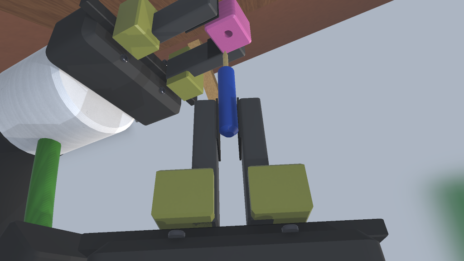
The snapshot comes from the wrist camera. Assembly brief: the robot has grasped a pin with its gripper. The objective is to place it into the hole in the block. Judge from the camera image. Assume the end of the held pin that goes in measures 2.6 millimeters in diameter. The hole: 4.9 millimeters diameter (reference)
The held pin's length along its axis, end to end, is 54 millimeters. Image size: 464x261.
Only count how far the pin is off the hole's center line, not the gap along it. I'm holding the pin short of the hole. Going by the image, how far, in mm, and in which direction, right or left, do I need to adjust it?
2.0 mm, right
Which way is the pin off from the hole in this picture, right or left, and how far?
Left, 2.0 mm
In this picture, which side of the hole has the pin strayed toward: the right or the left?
It has strayed toward the left.
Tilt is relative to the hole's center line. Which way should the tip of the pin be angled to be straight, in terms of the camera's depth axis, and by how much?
Toward the camera, 6°
